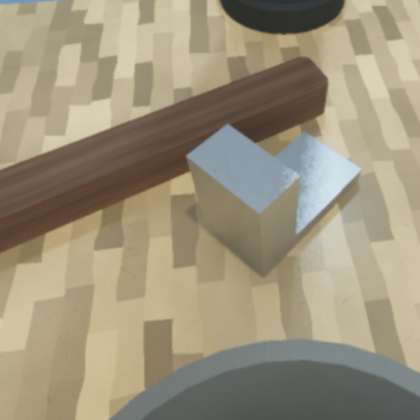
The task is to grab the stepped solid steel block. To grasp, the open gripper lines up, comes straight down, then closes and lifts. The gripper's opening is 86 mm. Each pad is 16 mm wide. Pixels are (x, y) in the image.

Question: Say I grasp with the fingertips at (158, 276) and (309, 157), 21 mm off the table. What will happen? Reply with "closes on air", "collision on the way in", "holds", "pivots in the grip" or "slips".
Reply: holds
